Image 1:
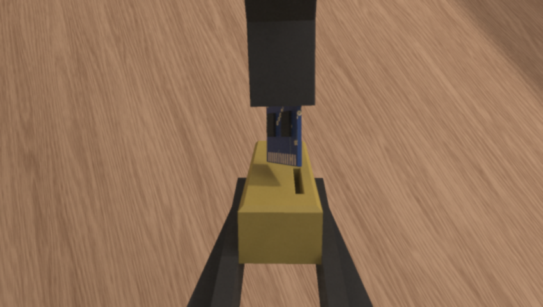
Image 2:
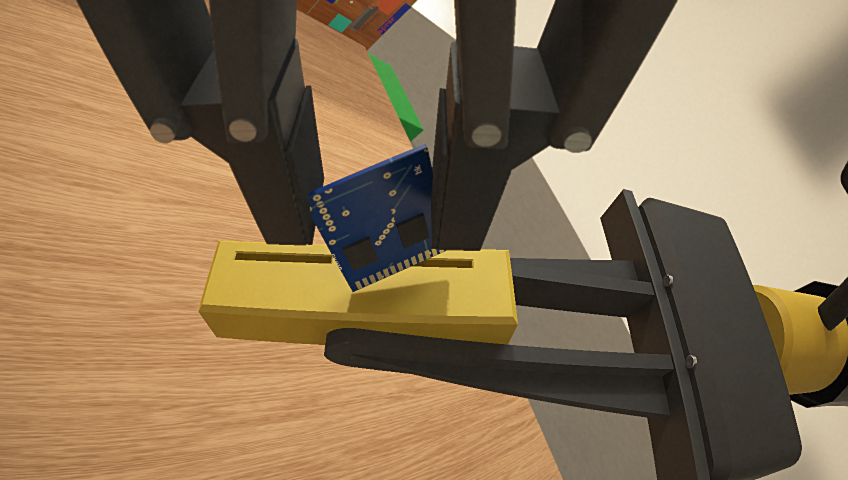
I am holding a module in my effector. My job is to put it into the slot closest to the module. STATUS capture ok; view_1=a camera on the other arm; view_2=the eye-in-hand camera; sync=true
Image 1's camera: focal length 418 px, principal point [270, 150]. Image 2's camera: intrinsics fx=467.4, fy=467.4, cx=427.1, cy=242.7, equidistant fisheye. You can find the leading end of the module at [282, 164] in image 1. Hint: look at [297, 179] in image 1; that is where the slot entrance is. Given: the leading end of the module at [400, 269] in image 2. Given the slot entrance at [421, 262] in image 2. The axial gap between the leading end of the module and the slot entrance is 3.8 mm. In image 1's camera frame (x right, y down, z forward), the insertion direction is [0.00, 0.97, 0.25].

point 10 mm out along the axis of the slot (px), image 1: [297, 151]
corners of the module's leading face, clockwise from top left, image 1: [266, 162], [270, 161], [301, 166], [297, 166]
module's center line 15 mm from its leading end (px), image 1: [282, 122]
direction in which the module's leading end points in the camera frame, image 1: [0.01, 1.00, 0.04]
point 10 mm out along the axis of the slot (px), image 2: [422, 240]
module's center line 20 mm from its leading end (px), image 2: [383, 223]
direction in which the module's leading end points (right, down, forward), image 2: [0.15, 0.58, 0.80]
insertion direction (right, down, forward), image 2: [-0.06, 0.60, 0.80]
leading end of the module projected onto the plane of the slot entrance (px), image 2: [399, 276]
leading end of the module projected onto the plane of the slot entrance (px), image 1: [282, 174]
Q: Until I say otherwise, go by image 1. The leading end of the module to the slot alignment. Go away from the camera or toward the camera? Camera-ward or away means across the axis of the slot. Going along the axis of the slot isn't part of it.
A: toward
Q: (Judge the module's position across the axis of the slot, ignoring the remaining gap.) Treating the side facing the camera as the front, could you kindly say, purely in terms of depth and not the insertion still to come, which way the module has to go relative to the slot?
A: Toward the front
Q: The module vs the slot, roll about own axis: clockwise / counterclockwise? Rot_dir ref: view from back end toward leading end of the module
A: counterclockwise
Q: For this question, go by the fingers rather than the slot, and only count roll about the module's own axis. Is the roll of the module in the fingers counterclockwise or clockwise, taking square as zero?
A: counterclockwise
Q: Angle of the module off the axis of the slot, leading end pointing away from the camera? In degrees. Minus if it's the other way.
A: -12
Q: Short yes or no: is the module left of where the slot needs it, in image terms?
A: Yes
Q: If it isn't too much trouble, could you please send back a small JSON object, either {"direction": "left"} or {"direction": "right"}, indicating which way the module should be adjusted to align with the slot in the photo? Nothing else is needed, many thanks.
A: {"direction": "right"}
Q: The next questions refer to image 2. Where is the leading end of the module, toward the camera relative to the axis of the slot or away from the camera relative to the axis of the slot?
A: toward
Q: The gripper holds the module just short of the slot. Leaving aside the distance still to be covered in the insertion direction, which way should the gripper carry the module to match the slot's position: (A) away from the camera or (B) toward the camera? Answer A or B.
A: A
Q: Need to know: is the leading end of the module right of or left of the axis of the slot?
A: left
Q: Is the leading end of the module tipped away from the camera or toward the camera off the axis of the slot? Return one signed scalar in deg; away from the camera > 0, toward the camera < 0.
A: 1
